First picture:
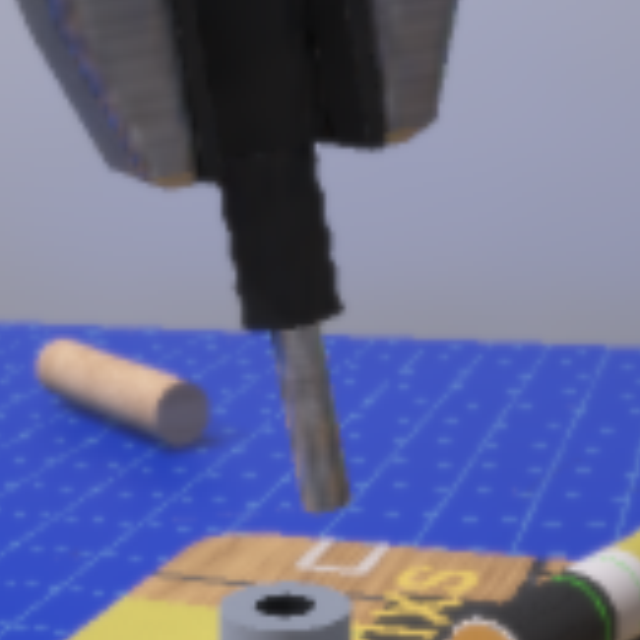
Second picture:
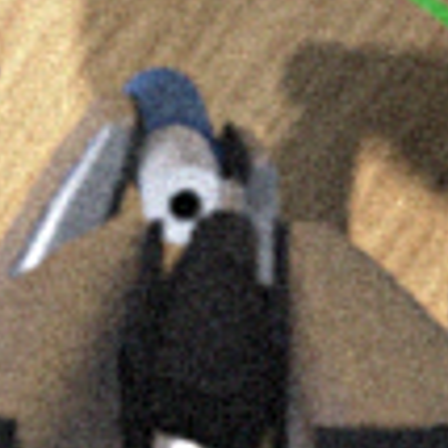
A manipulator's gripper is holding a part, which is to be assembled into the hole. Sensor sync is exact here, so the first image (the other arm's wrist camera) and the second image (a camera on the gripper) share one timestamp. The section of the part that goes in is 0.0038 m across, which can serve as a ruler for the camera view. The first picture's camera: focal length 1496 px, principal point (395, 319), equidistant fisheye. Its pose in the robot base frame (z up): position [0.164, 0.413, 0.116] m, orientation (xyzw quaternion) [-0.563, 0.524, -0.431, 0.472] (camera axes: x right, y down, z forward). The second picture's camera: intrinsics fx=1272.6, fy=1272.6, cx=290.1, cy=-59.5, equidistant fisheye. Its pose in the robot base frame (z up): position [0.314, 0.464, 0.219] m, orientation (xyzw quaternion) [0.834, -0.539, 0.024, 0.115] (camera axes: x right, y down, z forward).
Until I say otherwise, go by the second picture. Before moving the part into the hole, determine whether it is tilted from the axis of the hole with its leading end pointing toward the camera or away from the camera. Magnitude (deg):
4 deg away

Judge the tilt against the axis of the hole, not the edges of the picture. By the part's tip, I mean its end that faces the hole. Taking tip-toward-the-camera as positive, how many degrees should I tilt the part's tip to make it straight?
4 degrees

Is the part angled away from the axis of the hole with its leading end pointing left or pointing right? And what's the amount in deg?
9 deg right

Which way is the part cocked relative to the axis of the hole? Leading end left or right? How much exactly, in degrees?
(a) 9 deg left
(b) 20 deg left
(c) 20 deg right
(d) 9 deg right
d

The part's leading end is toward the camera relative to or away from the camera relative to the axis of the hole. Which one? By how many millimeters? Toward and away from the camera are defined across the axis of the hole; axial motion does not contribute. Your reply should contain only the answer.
2.3 mm toward

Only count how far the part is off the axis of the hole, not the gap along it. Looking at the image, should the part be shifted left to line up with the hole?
Yes

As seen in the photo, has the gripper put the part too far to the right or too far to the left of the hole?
It has put it too far to the right.

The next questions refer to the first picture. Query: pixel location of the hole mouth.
(285, 605)

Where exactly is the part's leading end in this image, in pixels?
(327, 504)

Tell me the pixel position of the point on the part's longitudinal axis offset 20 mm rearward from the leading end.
(281, 250)

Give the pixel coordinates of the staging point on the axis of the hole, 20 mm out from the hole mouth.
(280, 343)

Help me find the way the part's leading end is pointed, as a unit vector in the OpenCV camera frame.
[0.16, 0.96, 0.22]

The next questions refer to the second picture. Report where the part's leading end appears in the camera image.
(229, 195)

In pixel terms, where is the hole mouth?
(185, 205)

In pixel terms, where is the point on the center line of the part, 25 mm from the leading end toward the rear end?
(219, 281)

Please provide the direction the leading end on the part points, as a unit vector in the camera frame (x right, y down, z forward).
[-0.01, -0.15, 0.99]

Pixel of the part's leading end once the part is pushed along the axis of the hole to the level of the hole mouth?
(222, 176)

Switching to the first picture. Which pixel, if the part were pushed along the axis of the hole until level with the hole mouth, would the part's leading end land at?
(328, 582)

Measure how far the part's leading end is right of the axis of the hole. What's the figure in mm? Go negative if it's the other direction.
3.3

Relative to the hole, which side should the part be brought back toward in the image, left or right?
Left
